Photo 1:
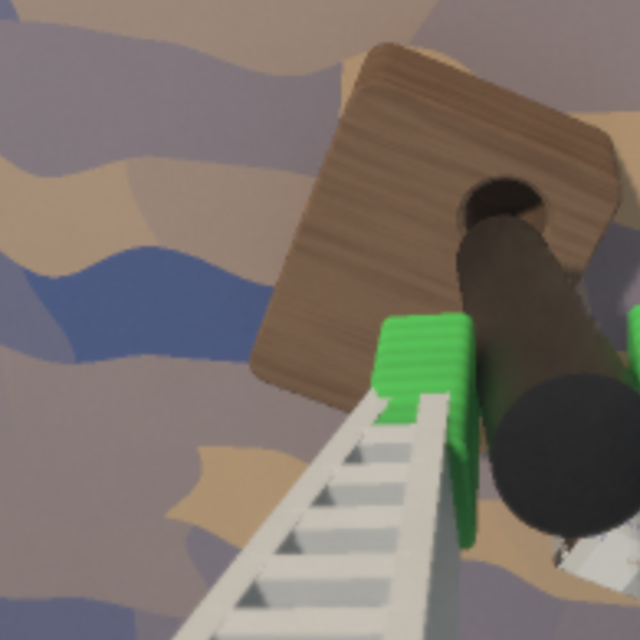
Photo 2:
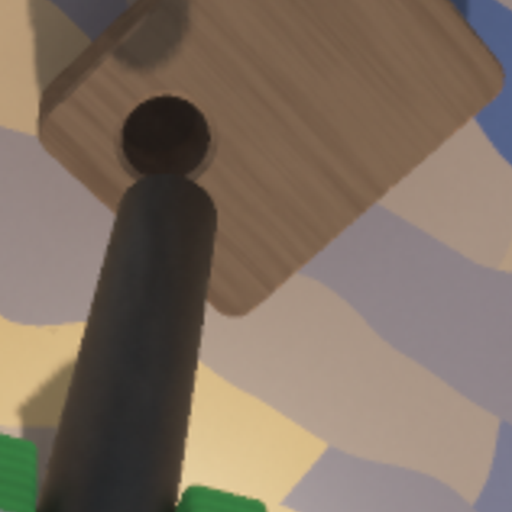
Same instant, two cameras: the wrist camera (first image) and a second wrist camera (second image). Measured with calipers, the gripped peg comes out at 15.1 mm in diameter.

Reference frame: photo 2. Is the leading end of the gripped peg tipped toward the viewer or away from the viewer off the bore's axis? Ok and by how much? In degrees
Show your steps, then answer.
Leading end at (167, 217)
50 mm back along its center line: (120, 442)
If it were straight, that would be at (205, 355)
The difference has a component of 68.3 px away from the viewer
At about 7.85 px/mm, that's 68.3 / 7.85 = 8.7 mm
Its rear end leans asin(8.7 / 50) = 10° that way, so its leading end points toward the viewer
Answer: 10° toward
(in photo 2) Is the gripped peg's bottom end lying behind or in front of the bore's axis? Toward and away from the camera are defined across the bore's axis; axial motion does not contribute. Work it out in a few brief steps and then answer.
Photo 2: leading end at (167, 217), bore at (166, 140)
Photo 1: leading end at (503, 261), bore at (505, 220)
Let g be the gap along the axis, d the offset away from photo 2's camera, and s the offset to the right in photo 2
s ≈ -3.5 mm
In photo 2 it looks 11.0 mm out along the axis: 0.25 g + 0.97 d + 0.03 s = 11.0
In photo 1 it looks 6.6 mm out along the axis: 0.43 g - 0.69 d + 0.58 s = 6.6
Solving: g = 27.2 mm, d = 4.4 mm
Answer: behind
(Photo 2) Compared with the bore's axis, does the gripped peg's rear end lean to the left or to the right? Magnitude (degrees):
14° left
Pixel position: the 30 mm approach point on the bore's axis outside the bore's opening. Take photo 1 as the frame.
(503, 302)
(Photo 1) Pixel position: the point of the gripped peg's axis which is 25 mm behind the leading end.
(516, 295)
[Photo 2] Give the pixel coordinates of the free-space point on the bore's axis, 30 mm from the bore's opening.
(183, 188)
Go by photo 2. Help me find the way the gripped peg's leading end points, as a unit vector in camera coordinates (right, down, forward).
[0.14, -0.69, 0.71]
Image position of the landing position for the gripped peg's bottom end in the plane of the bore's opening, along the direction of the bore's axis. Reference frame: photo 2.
(154, 169)
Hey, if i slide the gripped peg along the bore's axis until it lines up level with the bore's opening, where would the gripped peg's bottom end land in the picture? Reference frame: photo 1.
(504, 192)
